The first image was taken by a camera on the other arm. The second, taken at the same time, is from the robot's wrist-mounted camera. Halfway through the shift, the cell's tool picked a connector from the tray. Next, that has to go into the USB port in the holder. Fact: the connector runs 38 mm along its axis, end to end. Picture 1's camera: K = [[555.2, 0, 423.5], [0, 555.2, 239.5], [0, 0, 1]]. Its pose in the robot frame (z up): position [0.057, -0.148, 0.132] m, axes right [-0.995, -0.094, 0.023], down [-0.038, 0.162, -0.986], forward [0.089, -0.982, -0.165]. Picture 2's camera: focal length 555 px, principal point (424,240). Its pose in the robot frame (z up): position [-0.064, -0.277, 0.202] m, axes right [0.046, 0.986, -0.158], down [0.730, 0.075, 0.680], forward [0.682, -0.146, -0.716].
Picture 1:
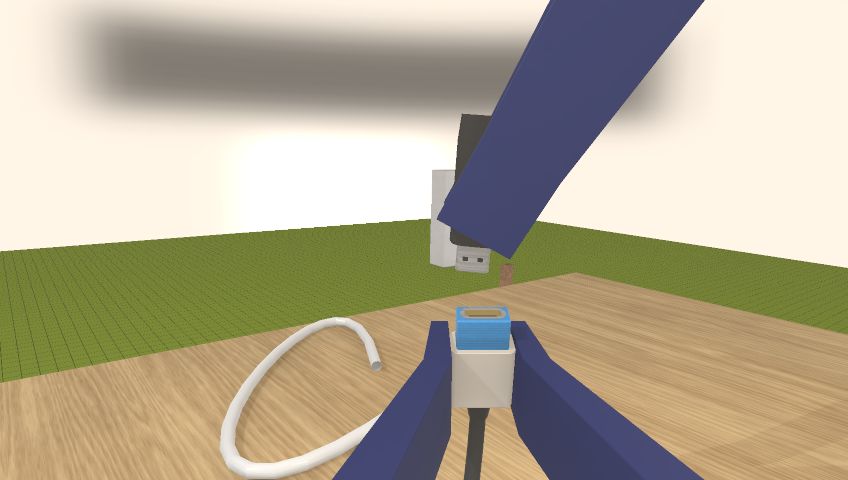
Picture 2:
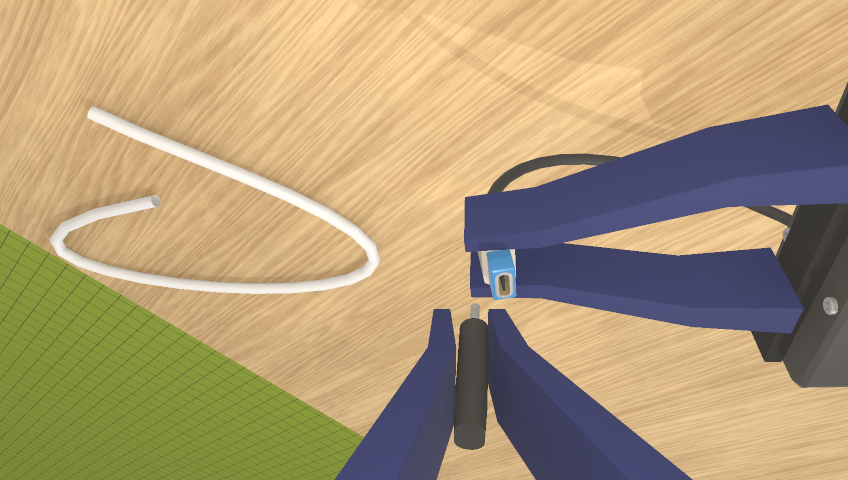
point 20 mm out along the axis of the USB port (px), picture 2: (518,342)
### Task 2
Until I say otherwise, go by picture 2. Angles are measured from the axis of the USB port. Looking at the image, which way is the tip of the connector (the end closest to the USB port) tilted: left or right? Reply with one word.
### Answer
right
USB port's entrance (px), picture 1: (483,313)
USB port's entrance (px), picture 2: (504,285)
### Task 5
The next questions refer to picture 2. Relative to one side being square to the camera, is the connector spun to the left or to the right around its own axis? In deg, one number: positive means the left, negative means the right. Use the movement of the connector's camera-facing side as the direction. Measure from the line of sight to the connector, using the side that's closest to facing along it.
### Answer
0
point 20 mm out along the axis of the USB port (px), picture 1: (486,235)
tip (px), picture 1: (471,271)
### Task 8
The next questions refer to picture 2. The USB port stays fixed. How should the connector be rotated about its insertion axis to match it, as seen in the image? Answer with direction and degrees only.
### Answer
counterclockwise 6 degrees
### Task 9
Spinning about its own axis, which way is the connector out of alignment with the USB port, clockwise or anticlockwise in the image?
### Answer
It's out clockwise.
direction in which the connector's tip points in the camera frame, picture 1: [-0.07, 0.97, 0.23]
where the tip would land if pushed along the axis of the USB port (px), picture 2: (471,295)
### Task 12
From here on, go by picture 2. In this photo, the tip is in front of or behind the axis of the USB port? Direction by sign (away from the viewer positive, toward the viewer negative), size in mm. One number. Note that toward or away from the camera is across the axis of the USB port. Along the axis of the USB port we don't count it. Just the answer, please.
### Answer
+1.4
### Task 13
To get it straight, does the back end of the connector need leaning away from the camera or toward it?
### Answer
Away from the camera
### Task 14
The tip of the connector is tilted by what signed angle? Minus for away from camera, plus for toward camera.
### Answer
-5°
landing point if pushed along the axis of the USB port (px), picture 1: (470,293)
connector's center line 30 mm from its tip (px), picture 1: (482,149)
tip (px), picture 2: (475,312)
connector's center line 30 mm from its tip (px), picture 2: (470,406)
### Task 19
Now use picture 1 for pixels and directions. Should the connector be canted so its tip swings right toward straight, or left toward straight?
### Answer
Right
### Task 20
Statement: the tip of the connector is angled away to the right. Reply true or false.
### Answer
false
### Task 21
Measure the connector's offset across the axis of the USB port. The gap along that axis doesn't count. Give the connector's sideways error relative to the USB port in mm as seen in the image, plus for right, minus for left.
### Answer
-3.2 mm
